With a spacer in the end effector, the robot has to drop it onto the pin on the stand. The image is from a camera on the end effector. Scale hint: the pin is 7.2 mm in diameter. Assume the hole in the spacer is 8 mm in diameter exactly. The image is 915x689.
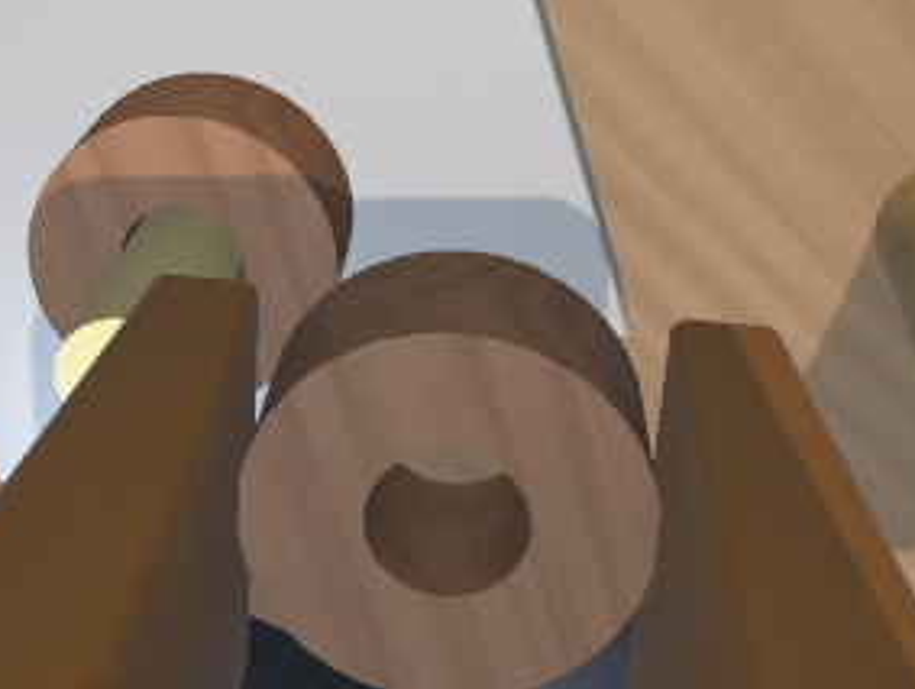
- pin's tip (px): (119, 379)
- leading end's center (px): (455, 419)
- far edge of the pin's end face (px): (105, 434)
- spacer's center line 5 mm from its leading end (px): (451, 472)
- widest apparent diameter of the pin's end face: 133 px
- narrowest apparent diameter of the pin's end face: 115 px
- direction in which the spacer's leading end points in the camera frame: [0.06, -0.29, 0.96]
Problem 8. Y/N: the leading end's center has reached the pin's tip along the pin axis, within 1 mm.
yes
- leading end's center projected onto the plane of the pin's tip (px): (455, 418)
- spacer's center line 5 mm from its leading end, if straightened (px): (451, 472)
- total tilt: 0°
